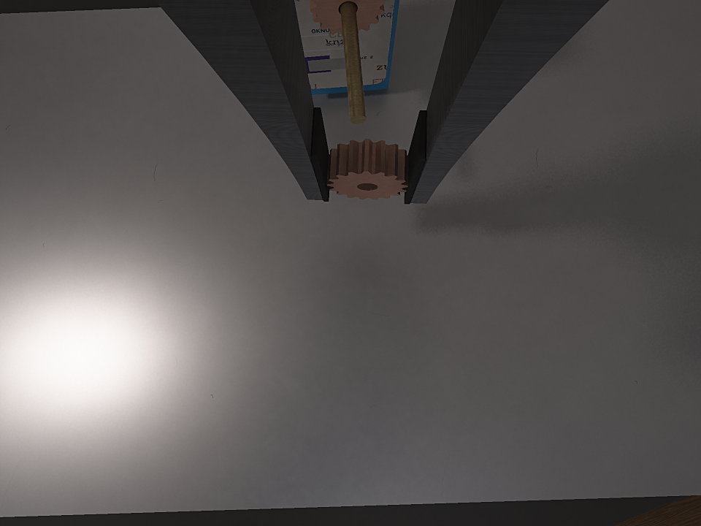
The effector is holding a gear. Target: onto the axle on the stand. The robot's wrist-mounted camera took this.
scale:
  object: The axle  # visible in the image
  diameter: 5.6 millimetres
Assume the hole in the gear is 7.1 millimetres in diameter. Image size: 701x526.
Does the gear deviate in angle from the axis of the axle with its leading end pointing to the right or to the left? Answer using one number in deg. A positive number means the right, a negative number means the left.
+7

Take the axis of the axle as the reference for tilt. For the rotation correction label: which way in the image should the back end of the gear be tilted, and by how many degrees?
Right, 7°

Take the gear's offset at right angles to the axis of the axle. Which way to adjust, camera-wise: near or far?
Near.

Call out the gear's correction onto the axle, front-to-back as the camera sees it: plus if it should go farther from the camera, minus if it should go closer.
-1.5 mm
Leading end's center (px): (368, 157)
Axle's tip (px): (358, 119)
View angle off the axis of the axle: 60°
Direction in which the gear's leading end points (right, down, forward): [0.04, -0.99, 0.16]

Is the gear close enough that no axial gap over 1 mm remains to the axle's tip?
No
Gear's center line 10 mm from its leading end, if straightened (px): (371, 185)
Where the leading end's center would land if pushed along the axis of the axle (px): (365, 121)
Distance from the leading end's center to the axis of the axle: 0.0028 m
